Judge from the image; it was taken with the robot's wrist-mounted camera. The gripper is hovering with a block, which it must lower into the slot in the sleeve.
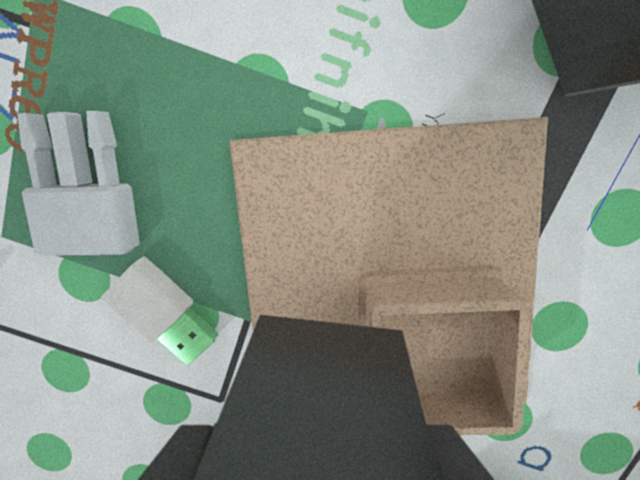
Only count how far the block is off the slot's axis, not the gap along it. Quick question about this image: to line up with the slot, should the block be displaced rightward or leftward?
It should be displaced rightward.

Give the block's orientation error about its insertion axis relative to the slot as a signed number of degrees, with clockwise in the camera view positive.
9°

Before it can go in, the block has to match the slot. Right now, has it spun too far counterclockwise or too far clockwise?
clockwise

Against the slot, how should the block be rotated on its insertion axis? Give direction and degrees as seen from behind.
Anticlockwise 9°

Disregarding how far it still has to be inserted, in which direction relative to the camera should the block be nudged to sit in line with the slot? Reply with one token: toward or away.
away

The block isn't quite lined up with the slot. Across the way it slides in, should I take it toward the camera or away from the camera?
away

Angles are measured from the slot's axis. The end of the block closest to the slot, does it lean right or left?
It leans right.

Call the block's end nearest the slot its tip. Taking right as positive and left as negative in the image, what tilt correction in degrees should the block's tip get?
-2°

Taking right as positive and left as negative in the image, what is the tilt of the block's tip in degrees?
2°

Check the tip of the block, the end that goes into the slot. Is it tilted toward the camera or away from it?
Toward the camera

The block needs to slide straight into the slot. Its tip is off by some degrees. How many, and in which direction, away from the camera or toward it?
5 degrees, toward the camera.

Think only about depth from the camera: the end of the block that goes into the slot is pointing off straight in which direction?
Toward the camera
